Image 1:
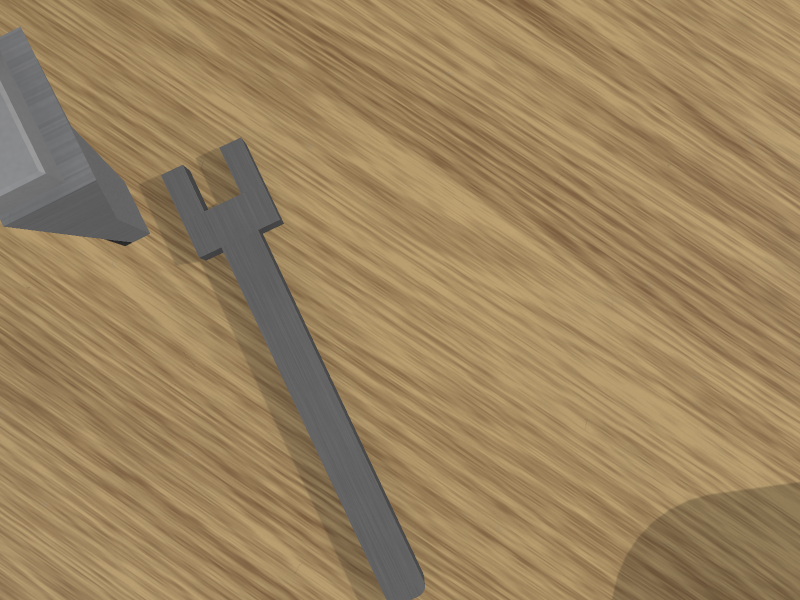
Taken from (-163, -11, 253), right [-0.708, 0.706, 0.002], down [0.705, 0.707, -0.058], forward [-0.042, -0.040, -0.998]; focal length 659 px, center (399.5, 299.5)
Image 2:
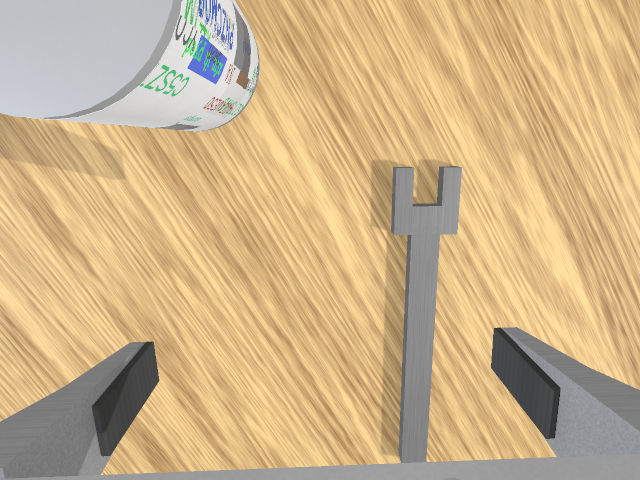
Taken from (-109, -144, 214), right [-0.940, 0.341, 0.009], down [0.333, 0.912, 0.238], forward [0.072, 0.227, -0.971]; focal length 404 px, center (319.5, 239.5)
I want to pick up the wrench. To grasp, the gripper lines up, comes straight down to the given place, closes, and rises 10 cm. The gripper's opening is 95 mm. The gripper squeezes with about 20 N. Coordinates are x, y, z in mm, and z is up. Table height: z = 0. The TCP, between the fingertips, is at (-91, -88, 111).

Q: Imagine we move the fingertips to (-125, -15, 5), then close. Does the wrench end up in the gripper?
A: Yes.
